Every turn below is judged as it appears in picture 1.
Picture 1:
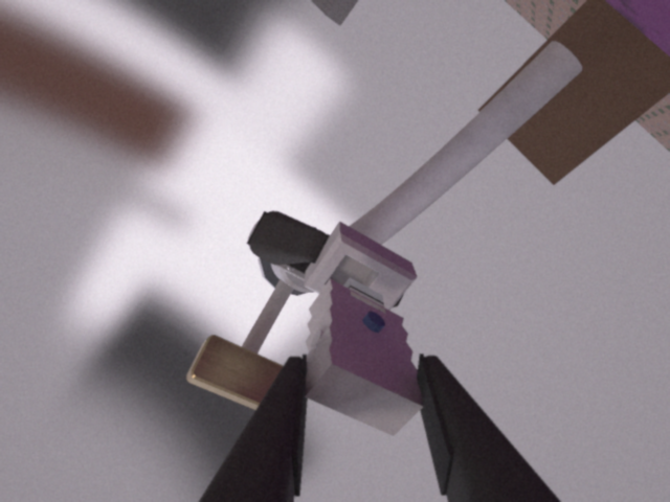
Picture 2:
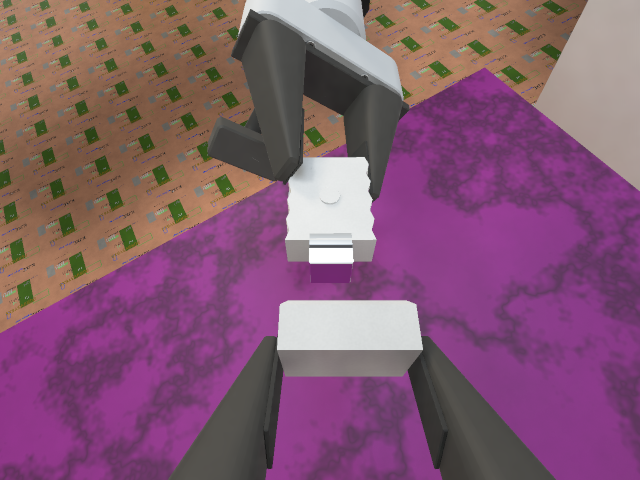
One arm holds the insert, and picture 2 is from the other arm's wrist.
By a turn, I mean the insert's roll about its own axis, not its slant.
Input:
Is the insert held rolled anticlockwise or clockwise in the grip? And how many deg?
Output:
Clockwise, 32 degrees
